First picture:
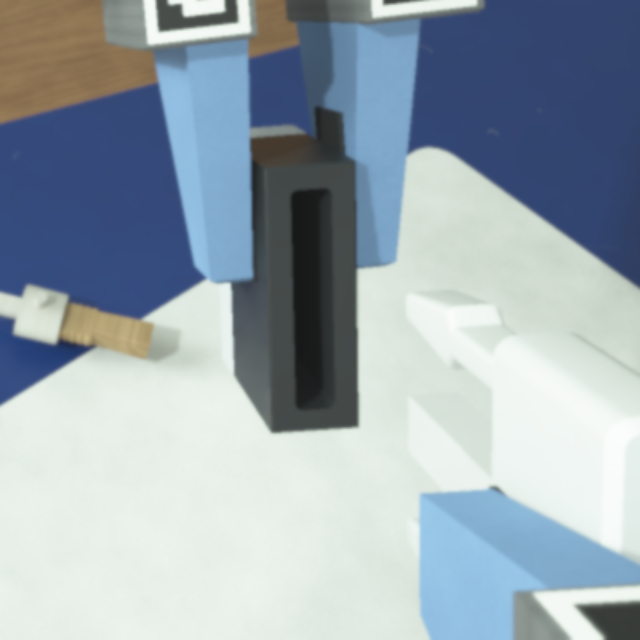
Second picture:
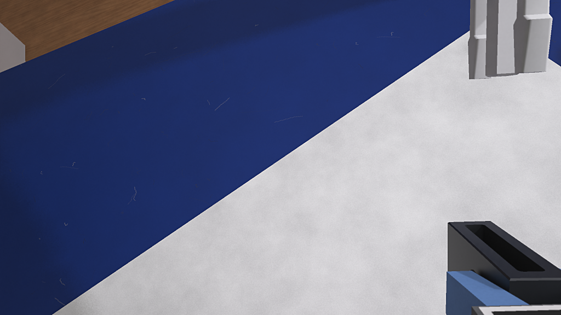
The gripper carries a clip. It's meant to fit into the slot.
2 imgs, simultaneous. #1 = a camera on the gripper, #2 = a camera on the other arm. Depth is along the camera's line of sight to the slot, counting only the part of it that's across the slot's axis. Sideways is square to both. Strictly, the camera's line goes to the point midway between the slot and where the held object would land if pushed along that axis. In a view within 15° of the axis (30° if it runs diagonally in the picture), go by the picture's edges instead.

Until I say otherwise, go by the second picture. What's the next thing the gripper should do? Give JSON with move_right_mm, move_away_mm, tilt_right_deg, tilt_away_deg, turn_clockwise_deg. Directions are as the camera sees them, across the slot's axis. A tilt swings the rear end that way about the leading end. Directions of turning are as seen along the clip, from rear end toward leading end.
{"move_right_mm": 0.0, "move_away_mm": 0.0, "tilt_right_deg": 0, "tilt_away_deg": 0, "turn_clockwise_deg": 0}
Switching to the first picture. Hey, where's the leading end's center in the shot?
[431, 420]
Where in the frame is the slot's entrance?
[313, 301]
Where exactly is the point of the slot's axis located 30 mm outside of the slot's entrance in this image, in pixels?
[381, 369]
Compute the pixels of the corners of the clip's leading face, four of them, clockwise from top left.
[406, 292], [456, 288], [455, 542], [407, 545]
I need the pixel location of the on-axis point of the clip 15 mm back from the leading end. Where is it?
[486, 476]
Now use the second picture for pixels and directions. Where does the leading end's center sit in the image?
[502, 76]
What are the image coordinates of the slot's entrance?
[498, 244]
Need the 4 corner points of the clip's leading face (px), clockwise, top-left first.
[468, 79], [521, 72], [547, 71], [487, 78]
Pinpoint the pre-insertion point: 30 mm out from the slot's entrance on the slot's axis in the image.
[500, 139]
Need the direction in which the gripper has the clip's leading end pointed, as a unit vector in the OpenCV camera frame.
[0.05, 0.99, 0.14]
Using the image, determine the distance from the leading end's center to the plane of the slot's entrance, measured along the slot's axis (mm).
47.0 mm
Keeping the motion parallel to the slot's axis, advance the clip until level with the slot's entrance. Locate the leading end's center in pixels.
[498, 244]
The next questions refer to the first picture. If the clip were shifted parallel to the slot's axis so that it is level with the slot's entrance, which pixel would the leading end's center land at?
[313, 301]
